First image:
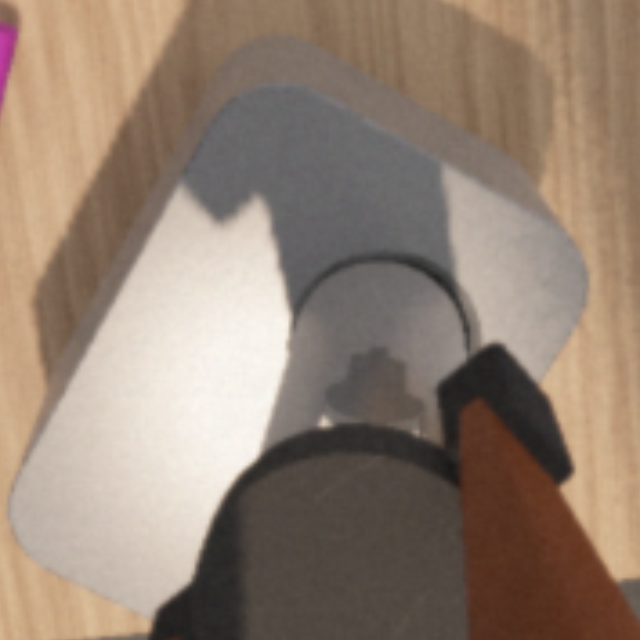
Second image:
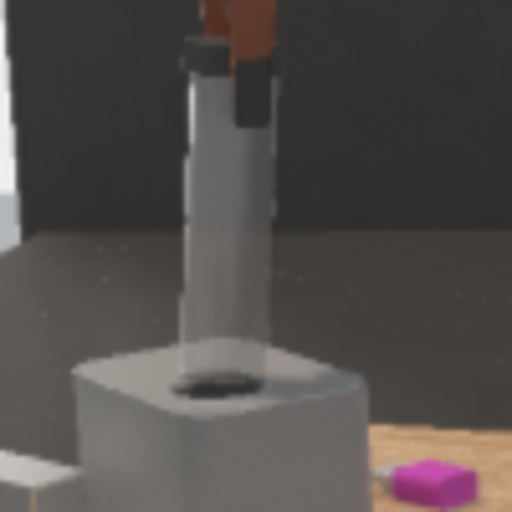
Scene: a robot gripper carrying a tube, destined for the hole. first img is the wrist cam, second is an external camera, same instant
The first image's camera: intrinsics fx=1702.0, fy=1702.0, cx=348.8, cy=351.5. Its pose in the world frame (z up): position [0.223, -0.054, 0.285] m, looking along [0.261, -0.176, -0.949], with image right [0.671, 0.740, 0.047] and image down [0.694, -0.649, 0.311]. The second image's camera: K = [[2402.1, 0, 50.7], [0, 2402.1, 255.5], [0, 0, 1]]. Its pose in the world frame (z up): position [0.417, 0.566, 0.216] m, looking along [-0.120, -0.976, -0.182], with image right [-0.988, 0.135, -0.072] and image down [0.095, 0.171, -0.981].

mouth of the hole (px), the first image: (384, 345)
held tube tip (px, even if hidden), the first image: (379, 343)
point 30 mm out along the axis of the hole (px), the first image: (399, 417)
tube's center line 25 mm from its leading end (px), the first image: (374, 391)
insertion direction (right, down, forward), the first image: [-0.05, -0.31, 0.95]
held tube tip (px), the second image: (222, 378)
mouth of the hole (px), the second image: (218, 386)
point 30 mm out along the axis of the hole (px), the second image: (212, 284)
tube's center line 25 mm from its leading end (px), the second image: (226, 292)
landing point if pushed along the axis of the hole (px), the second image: (223, 386)
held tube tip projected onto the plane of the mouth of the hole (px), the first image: (378, 338)
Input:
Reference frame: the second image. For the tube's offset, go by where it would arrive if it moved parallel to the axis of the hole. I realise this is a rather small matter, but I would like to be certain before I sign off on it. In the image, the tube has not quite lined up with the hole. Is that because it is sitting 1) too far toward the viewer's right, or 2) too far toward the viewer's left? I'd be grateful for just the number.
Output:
1
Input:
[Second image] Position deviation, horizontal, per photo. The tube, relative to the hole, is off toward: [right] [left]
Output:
Right
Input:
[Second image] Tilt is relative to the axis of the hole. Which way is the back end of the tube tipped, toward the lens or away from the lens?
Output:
Away from the lens
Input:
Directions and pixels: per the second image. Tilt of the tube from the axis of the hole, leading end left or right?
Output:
left
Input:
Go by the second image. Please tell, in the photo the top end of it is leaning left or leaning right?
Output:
right
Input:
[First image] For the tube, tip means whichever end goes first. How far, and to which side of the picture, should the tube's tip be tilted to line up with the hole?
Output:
4° to the left
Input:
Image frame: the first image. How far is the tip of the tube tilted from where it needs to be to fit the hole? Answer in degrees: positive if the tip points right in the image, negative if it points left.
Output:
+4°
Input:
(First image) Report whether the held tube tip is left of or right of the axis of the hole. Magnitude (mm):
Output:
0.7 mm left
